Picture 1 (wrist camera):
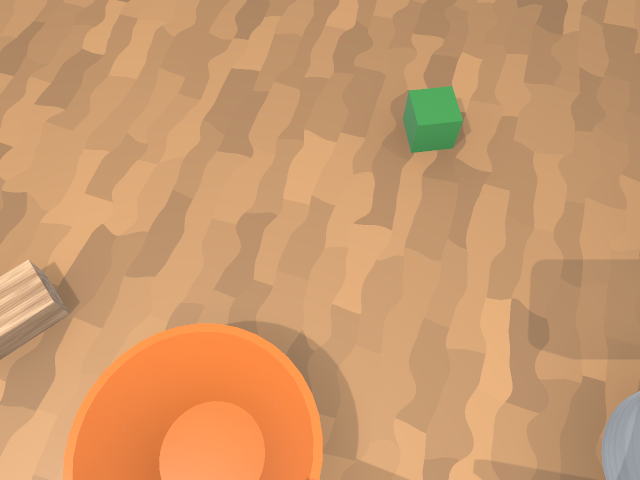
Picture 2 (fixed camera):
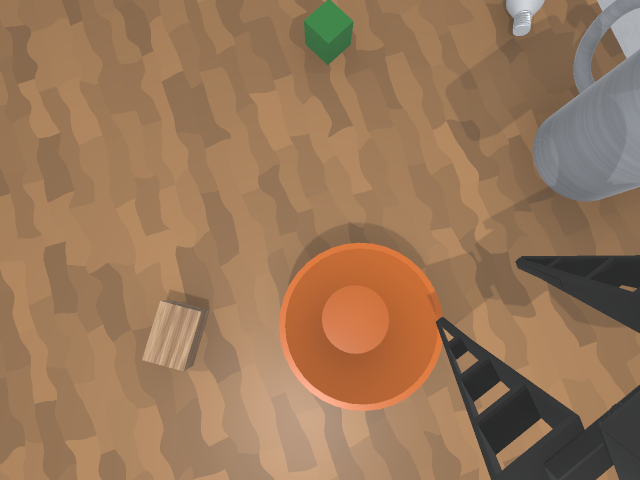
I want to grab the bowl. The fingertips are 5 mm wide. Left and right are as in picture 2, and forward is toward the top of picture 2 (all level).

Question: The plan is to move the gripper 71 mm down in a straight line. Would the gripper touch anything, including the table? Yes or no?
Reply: Yes
